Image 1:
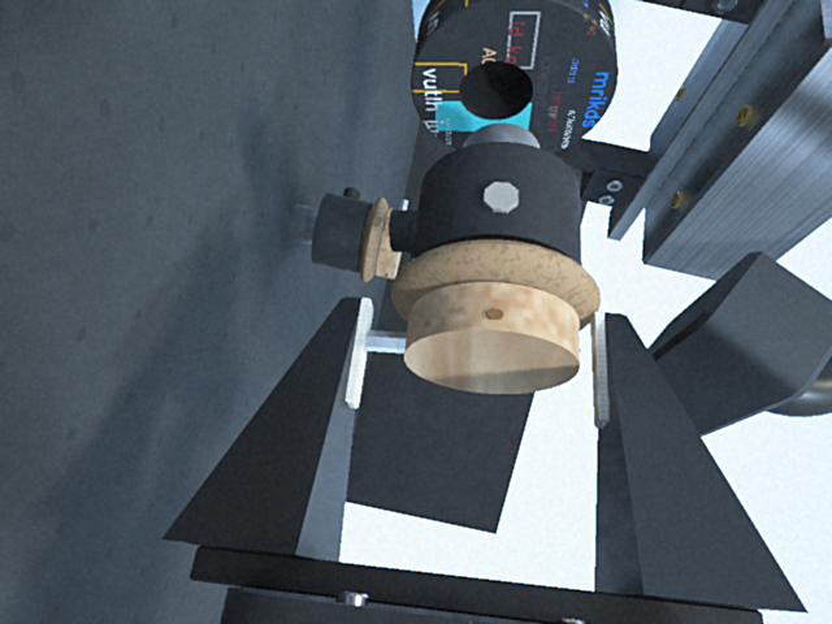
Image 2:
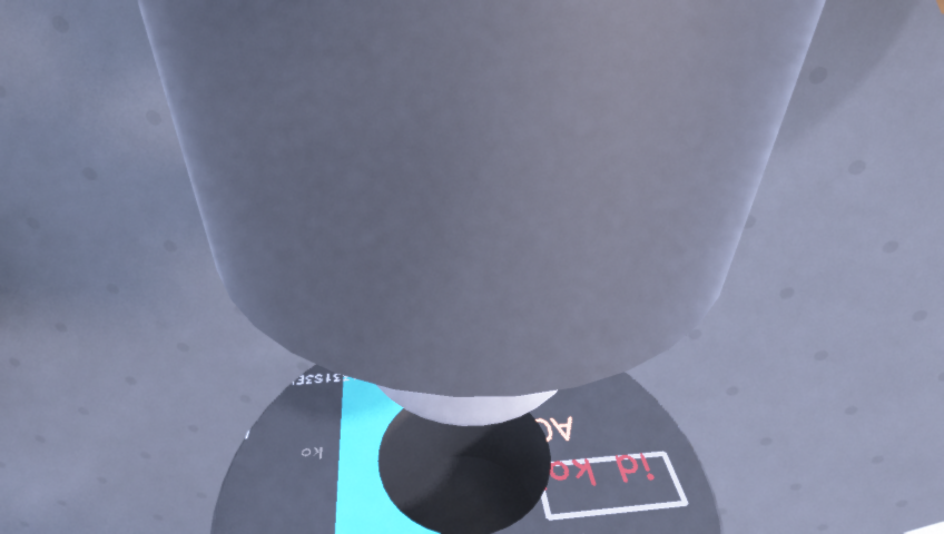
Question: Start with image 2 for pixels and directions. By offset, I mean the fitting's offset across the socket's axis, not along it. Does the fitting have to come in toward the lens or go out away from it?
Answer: out
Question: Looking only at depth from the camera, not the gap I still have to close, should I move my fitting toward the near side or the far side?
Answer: Toward the far side.
